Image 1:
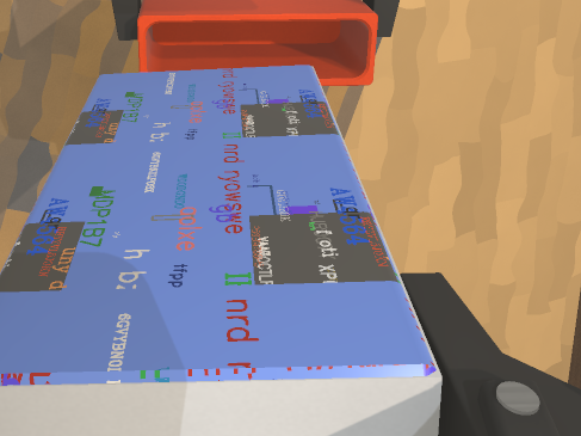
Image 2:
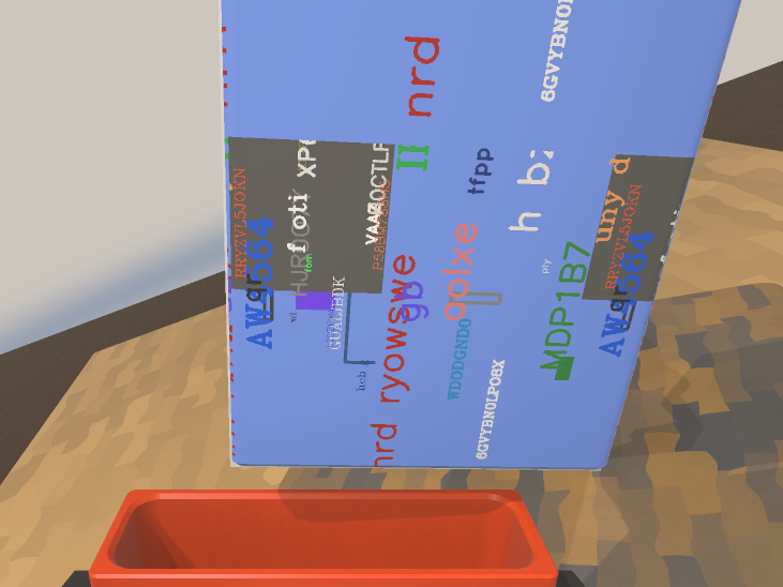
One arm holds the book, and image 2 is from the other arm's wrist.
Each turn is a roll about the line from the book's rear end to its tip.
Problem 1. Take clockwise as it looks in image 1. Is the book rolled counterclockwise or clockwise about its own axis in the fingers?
Counterclockwise
